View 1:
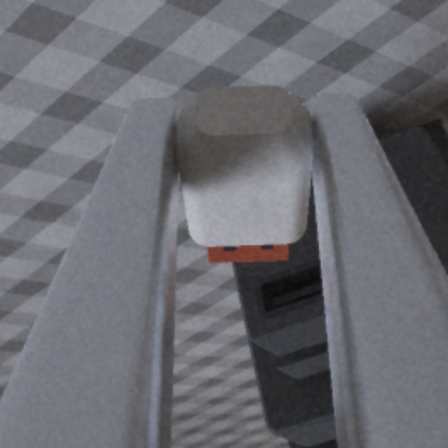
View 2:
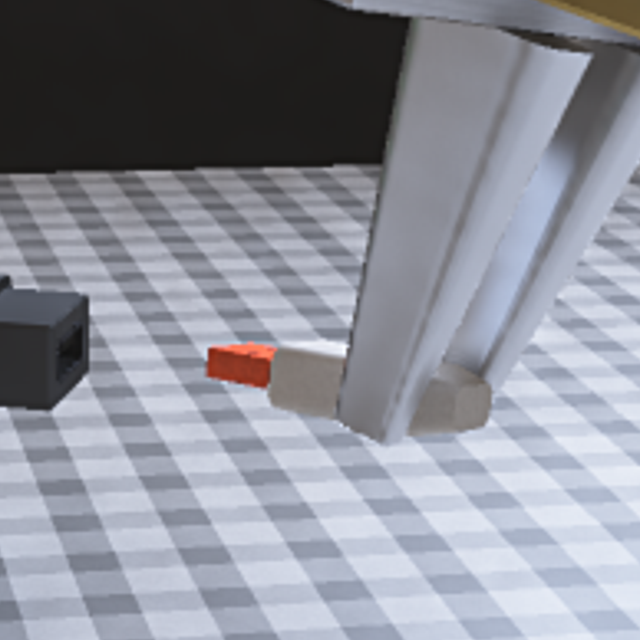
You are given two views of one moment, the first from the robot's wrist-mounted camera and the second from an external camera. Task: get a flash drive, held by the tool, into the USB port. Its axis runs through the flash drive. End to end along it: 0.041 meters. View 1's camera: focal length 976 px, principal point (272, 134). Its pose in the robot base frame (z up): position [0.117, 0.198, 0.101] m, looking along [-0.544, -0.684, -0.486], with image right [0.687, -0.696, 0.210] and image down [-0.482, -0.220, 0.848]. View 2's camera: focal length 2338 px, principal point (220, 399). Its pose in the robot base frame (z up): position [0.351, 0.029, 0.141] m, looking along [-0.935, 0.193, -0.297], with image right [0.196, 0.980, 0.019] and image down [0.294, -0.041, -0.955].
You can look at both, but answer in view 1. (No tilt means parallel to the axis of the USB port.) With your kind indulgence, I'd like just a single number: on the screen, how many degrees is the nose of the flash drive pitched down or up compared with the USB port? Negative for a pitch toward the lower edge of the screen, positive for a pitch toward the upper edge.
-4°
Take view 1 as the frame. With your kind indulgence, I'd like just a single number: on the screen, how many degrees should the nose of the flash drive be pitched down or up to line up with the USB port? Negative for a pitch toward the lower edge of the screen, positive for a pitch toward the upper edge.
+4°
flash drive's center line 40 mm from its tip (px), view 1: (243, 113)
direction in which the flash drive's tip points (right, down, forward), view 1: [-0.01, 0.49, 0.87]
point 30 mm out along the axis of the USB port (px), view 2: (266, 367)
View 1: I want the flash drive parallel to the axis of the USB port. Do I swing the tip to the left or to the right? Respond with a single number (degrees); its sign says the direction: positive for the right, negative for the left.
+21
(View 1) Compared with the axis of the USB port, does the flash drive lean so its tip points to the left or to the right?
left
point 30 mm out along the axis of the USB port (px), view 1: (226, 233)
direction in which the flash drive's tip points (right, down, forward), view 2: [-0.83, -0.17, 0.54]
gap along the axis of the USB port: 25 mm
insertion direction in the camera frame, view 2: [-0.98, -0.08, 0.20]
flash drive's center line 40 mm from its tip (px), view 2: (467, 406)
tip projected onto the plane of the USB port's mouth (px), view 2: (68, 347)
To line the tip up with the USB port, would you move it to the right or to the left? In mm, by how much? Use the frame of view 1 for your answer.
left, 1 mm
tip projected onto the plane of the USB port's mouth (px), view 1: (302, 290)
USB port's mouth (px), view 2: (70, 351)
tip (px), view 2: (228, 359)
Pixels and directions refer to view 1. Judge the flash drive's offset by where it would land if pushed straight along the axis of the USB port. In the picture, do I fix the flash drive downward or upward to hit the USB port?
Fix it upward in the picture.
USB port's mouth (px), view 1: (295, 287)
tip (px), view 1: (248, 248)
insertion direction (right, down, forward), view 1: [0.36, 0.40, 0.85]
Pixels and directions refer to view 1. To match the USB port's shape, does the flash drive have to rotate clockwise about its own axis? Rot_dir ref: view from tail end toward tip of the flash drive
no
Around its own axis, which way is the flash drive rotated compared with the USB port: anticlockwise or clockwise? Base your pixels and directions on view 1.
clockwise
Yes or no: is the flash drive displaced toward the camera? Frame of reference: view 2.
Yes
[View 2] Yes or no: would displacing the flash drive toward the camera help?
No
